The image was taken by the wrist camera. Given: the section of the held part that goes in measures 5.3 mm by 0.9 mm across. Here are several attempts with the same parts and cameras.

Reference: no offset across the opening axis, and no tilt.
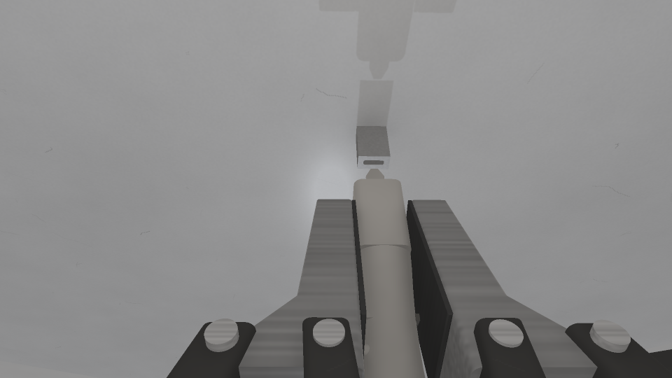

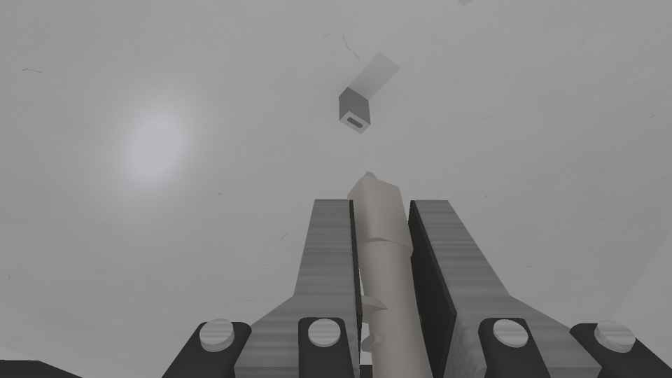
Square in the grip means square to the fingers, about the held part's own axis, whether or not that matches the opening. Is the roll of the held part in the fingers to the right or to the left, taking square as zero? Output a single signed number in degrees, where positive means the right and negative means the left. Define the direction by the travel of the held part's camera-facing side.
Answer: 27

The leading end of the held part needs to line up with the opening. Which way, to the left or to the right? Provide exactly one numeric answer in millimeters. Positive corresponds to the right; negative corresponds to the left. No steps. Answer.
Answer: -4

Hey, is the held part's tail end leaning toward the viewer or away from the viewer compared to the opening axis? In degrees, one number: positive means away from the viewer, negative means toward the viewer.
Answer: -4

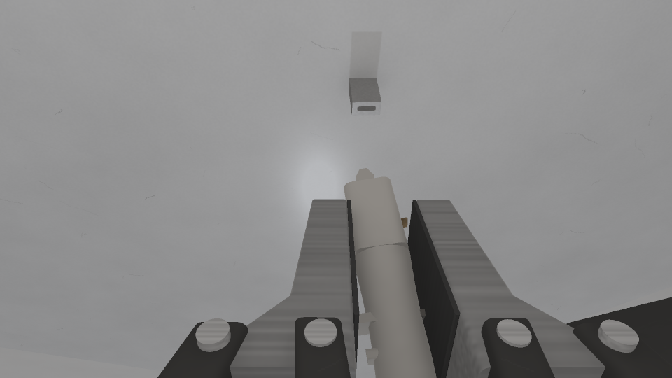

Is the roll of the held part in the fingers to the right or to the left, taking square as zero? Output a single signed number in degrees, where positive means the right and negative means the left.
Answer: -7

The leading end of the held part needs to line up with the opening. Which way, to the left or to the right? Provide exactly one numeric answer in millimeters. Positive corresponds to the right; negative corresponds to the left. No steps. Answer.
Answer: 4

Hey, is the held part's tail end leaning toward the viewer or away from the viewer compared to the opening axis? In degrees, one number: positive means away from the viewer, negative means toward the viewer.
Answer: 1

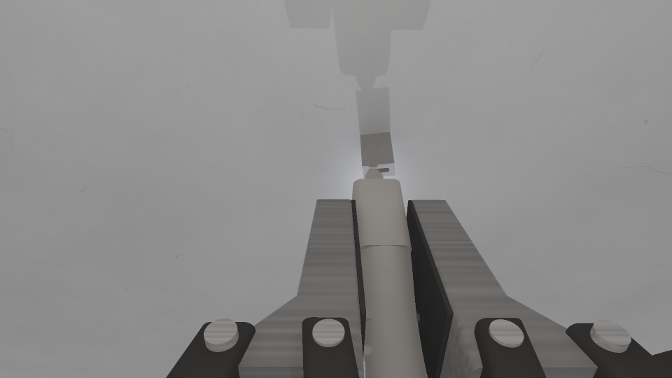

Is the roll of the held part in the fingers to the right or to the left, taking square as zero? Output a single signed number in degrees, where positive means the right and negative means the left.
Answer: 0

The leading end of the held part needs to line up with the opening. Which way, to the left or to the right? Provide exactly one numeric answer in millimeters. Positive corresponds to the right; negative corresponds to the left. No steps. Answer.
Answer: 2

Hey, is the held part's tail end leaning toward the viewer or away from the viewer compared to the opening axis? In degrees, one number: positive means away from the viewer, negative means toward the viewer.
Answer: 1

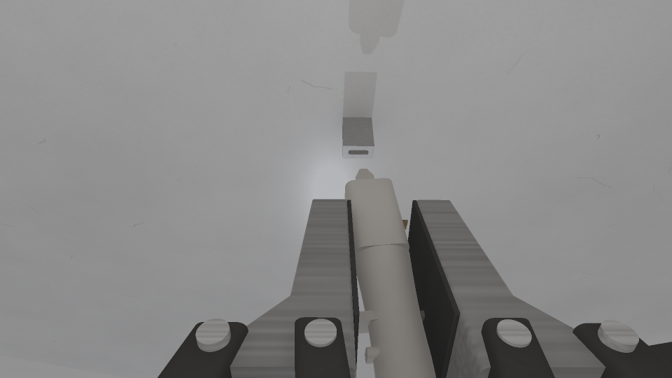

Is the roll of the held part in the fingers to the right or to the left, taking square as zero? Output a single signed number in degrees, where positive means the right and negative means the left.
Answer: 0

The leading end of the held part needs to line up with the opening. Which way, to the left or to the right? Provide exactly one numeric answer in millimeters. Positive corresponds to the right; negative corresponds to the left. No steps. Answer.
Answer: -1

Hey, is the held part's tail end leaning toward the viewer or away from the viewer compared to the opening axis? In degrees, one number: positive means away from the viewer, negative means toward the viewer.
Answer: 1

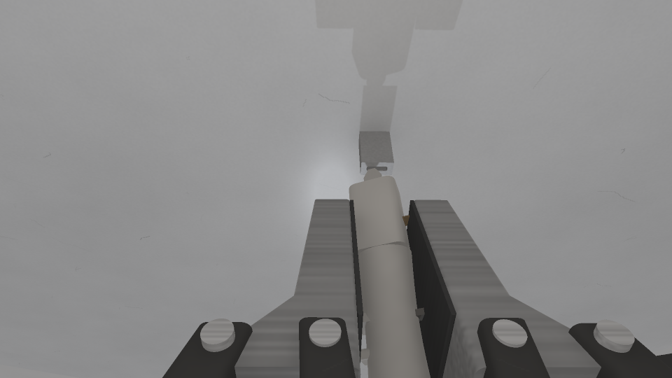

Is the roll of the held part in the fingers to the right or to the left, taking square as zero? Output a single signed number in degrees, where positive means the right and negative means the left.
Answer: -20

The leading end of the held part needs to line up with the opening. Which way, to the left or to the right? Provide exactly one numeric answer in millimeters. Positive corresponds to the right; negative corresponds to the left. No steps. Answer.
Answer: 2

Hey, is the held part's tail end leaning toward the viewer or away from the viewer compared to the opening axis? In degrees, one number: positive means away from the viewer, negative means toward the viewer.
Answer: 0

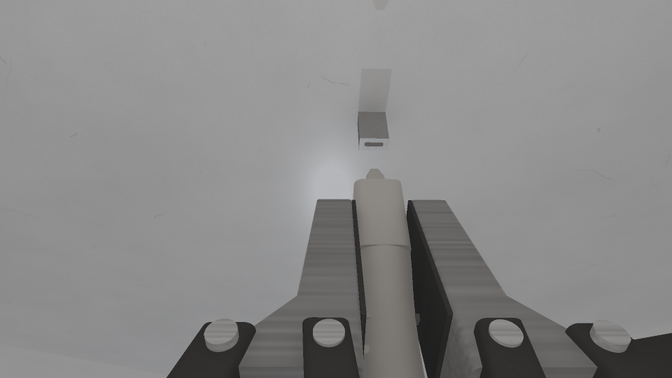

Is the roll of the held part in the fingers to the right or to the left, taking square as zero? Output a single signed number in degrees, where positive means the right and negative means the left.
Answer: 0

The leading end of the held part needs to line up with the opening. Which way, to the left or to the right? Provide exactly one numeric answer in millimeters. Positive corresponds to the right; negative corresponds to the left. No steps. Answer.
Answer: 1

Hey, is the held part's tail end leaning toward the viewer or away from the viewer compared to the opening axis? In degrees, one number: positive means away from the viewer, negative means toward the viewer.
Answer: 0
